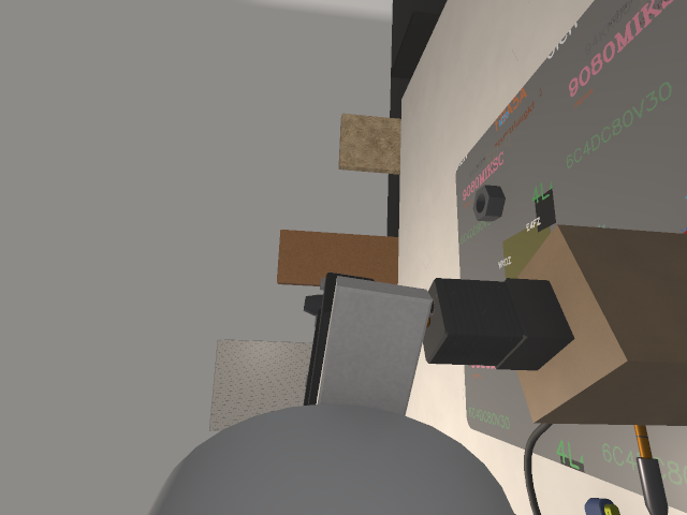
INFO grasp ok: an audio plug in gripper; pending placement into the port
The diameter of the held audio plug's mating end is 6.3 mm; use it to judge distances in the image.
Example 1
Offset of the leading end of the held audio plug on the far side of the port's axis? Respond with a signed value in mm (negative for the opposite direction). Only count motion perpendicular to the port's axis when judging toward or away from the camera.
-1
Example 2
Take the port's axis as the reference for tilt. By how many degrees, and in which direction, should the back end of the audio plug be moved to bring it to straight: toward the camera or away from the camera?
2.6°, toward the camera
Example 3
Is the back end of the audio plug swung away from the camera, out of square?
Yes
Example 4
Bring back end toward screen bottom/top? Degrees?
Toward screen bottom, 5.7°
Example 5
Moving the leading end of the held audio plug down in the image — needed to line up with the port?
No
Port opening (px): (431,306)
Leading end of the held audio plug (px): (429,322)
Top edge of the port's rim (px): (432,300)
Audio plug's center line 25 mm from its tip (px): (380,314)
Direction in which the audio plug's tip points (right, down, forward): [0.99, 0.15, 0.04]
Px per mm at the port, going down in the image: 2.0
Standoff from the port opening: 2 mm
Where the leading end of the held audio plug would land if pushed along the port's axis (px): (432,322)
